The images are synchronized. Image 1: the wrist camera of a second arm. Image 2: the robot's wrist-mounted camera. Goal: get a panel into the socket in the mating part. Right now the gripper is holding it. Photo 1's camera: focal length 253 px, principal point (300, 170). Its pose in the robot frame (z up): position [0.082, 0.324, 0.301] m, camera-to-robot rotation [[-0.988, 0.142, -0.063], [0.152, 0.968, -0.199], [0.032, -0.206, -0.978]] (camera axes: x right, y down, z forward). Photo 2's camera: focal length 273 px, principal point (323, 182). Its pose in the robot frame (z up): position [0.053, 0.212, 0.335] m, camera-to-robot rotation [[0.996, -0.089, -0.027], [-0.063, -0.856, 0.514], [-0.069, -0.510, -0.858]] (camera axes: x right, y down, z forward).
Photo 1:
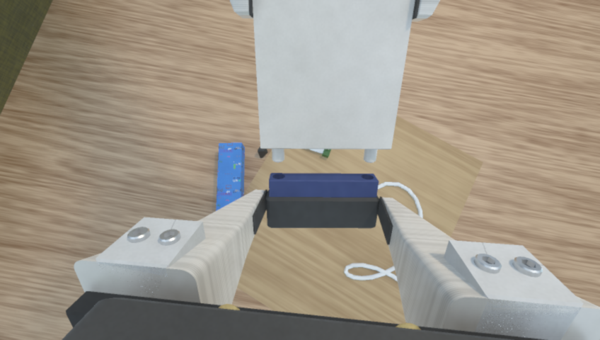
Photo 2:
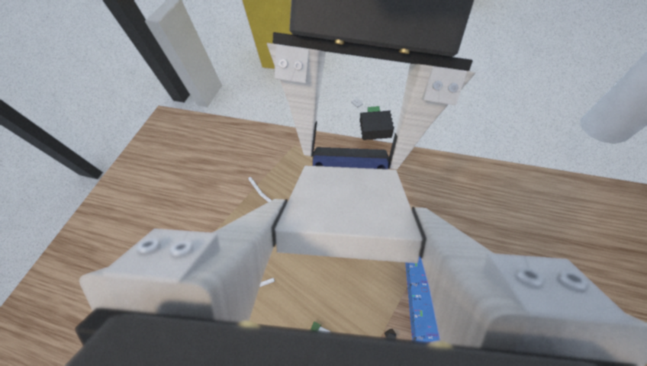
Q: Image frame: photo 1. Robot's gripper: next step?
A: It's lined up and straight, so slide it straight in.
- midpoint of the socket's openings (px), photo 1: (323, 176)
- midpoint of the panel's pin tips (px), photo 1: (324, 160)
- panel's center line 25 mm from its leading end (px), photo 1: (327, 100)
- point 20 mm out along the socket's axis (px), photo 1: (325, 131)
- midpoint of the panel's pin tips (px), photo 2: (349, 171)
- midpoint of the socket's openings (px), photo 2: (349, 167)
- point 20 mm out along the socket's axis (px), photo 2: (349, 180)
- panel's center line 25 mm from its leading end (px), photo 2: (348, 189)
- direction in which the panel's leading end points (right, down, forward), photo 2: [0.10, -0.41, 0.91]
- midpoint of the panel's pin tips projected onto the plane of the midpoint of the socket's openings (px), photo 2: (349, 167)
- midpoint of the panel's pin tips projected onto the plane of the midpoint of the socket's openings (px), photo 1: (323, 176)
